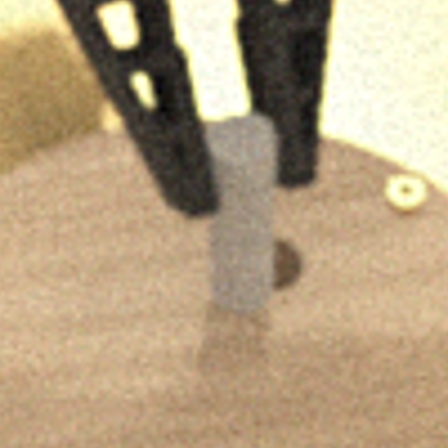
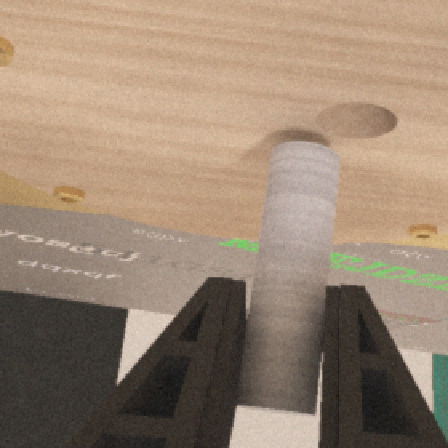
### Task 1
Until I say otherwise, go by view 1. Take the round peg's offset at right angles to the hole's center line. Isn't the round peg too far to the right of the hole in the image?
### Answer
No

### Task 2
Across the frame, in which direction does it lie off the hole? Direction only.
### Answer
left

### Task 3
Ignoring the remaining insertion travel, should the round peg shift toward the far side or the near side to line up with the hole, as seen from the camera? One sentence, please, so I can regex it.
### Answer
It should shift toward the far side.

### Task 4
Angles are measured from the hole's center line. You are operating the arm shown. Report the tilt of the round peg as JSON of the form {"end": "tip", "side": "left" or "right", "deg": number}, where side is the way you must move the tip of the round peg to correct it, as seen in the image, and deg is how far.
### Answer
{"end": "tip", "side": "left", "deg": 3}

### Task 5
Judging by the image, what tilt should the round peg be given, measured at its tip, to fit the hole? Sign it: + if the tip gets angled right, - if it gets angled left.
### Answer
-3°
